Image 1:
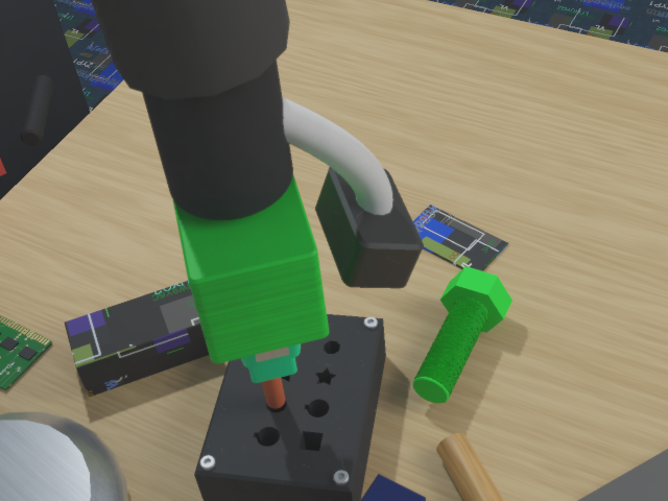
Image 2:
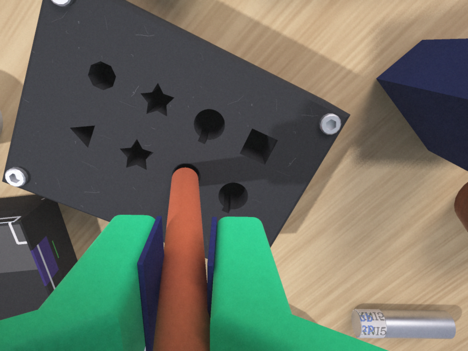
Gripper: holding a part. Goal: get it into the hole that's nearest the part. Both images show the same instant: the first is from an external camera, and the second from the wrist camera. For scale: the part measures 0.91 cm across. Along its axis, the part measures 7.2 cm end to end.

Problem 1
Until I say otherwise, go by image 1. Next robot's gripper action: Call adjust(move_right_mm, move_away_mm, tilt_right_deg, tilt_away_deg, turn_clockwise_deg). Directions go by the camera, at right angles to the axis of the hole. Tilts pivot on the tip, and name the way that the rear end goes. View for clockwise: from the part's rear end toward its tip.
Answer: adjust(-0.1, 0.0, 0, 7, 0)
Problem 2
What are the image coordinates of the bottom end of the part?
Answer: (275, 400)
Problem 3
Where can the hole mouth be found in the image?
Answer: (276, 404)
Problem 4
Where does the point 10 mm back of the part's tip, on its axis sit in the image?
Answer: (273, 389)
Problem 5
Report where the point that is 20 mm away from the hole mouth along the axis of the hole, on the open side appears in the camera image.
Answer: (271, 379)
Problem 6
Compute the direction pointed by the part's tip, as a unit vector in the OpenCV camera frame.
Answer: [0.06, 0.59, 0.80]
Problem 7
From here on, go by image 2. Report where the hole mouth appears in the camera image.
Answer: (186, 176)
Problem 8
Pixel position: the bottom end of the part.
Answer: (185, 179)
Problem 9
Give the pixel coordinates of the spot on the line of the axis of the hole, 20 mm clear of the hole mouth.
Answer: (177, 201)
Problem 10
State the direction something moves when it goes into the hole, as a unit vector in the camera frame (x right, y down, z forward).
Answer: [-0.01, -0.37, 0.93]
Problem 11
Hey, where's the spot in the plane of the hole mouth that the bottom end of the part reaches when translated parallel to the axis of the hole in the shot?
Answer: (186, 176)
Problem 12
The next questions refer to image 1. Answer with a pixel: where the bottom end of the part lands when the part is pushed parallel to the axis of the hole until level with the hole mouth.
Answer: (276, 404)
